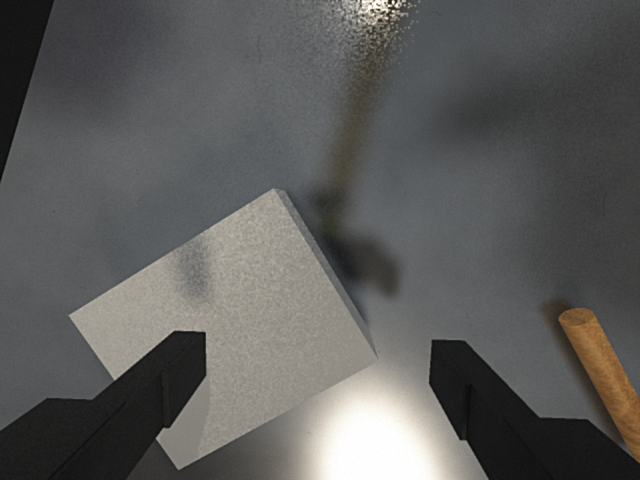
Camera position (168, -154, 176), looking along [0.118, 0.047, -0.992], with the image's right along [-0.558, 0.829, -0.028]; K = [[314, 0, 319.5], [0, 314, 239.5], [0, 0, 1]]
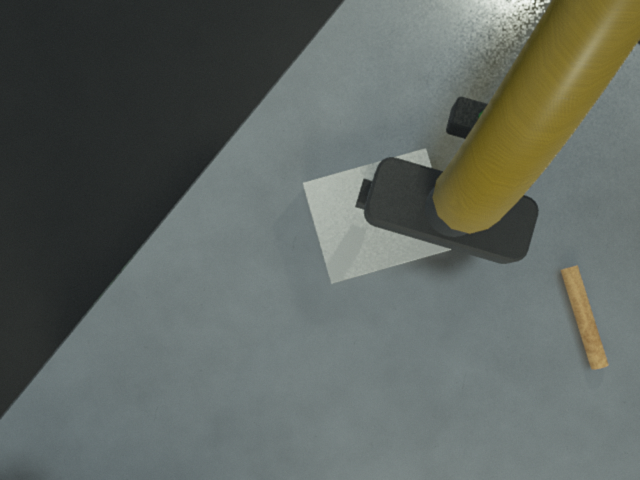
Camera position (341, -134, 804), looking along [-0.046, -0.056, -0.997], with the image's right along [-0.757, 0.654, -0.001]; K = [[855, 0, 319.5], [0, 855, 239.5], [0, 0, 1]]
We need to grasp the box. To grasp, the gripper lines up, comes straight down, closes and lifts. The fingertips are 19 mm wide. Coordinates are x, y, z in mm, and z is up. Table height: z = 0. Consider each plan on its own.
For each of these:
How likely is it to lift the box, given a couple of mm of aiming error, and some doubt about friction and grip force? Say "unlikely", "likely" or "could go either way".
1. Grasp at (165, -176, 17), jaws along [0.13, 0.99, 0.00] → unlikely
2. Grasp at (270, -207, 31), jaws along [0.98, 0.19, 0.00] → unlikely
